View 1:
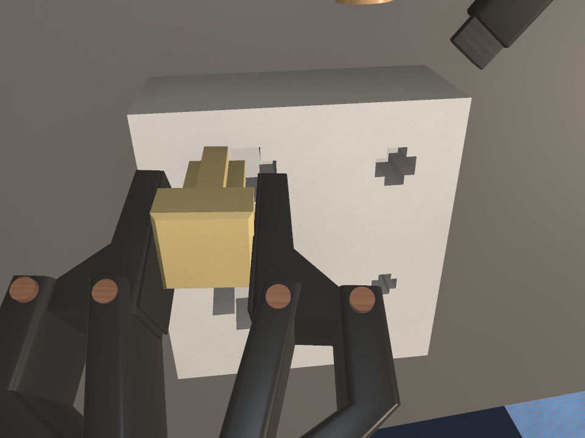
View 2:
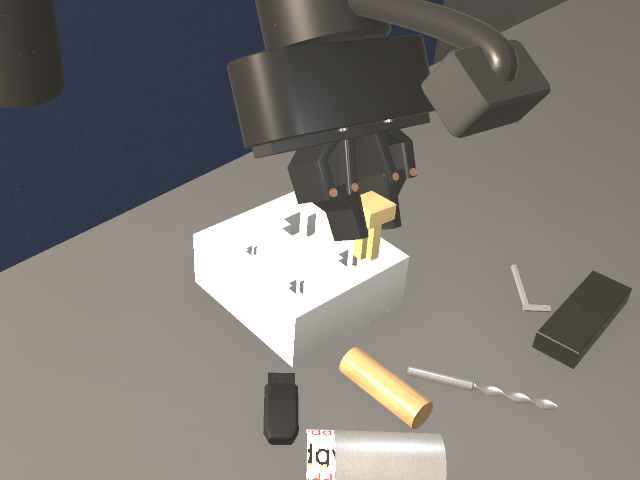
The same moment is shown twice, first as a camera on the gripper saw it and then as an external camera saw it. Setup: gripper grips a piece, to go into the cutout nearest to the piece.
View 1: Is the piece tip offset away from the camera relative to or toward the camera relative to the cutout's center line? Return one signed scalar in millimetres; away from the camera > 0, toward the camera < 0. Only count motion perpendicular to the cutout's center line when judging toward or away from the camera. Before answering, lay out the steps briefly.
View 1: tip at (218,170), cutout at (246,176)
View 2: tip at (366,253), cutout at (353,258)
Let g be the gap along the axis, d the offset away from view 1's camera, and s the offset to the right in view 1
s ≈ -7.4 mm
In view 1 it looks -1.8 mm out along the axis: 0.43 g + 0.9 d + 0.06 s = -1.8
In view 2 it looks 3.5 mm out along the axis: 0.79 g + 0.44 d - 0.42 s = 3.5
Solving: g = 1.8 mm, d = -2.4 mm
Answer: -2.4

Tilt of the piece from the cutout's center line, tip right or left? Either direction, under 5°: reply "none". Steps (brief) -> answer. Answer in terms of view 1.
Tip at (218,170)
30 mm back along its center line: (207,242)
If it were straight, that would be at (215,232)
The difference has a component of 8.0 px left
At about 4.94 px/mm, that's 8.0 / 4.94 = 1.6 mm
Its back end leans asin(1.6 / 30) = 3° that way, so its tip points right
Answer: none

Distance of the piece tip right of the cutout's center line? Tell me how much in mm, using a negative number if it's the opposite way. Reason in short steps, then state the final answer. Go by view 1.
Tip at (218,170), cutout at (246,176)
Gap along the axis ≈ 1.8 mm
Pushed straight in, it lands at (218,167)
Its miss has a component of 28.4 px left
Scale that way ≈ 3.86 px/mm
Offset = 28.4 / 3.86 = 7.4 mm
Answer: -7.4

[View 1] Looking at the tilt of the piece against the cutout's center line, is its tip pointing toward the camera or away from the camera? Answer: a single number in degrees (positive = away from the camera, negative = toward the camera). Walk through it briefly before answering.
Tip at (218,170)
30 mm back along its center line: (207,242)
If it were straight, that would be at (215,232)
The difference has a component of 10.5 px away from the camera
At about 4.11 px/mm, that's 10.5 / 4.11 = 2.6 mm
Its back end leans asin(2.6 / 30) = 5° that way, so its tip points toward the camera
Answer: -5

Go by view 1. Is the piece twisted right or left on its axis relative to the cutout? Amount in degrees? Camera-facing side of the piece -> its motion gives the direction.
Right, 2°

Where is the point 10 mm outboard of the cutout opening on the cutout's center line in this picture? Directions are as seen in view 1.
(247,193)

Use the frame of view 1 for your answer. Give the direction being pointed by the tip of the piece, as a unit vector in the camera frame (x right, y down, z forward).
[-0.05, -0.58, 0.82]

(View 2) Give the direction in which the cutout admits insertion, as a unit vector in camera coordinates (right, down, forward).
[-0.06, 0.80, 0.60]

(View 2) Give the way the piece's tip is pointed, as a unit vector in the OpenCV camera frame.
[-0.05, 0.85, 0.52]

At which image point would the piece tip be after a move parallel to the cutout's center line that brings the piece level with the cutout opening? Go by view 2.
(365,256)
